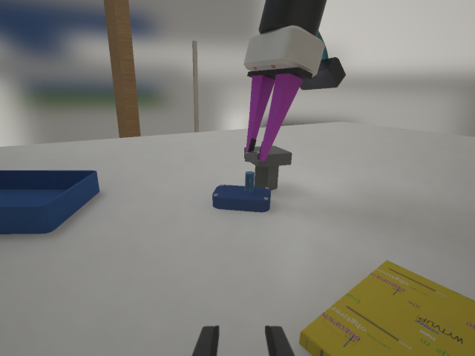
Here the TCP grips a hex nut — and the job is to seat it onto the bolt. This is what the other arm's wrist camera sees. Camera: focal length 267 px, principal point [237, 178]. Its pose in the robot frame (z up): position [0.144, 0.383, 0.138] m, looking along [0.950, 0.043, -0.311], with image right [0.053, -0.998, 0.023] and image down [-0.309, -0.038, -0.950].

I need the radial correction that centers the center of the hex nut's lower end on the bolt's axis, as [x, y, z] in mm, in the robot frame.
[0.1, 3.4, 0.0]

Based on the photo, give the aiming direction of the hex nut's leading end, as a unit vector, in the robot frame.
[-0.11, -0.07, -0.99]

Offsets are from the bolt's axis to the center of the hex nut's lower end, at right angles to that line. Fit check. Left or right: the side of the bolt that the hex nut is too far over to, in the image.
Right

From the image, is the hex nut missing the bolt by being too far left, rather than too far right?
No

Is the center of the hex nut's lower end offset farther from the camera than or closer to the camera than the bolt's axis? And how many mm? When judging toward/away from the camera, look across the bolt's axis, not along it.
Can't tell exactly from this view: somewhere between 6.0 mm closer and 12.0 mm farther. A closer look or another angle would help.

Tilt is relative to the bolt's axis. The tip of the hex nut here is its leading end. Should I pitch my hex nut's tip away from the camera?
Yes.

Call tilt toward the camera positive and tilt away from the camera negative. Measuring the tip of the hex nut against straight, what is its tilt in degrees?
+6°
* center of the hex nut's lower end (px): [253, 160]
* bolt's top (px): [249, 172]
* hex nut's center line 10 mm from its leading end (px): [252, 152]
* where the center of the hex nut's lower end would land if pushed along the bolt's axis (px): [252, 172]
